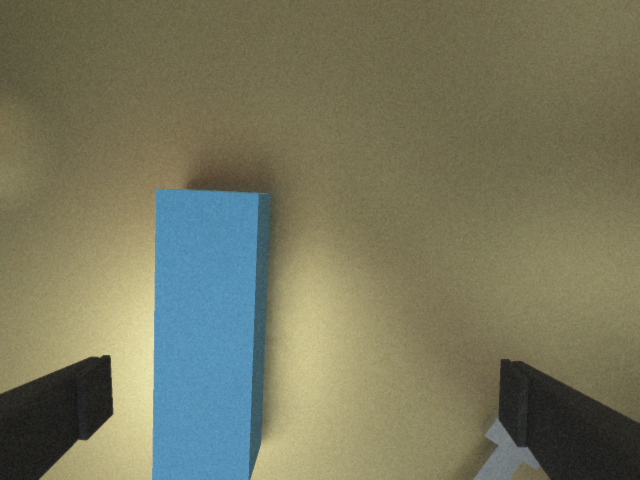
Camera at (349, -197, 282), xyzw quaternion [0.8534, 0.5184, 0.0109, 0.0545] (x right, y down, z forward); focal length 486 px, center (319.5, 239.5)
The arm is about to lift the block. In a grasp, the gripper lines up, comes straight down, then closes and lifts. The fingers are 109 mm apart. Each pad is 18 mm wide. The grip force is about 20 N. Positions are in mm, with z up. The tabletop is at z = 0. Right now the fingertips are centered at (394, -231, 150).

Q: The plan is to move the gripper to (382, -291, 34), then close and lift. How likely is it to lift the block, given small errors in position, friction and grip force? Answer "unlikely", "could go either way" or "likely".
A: likely
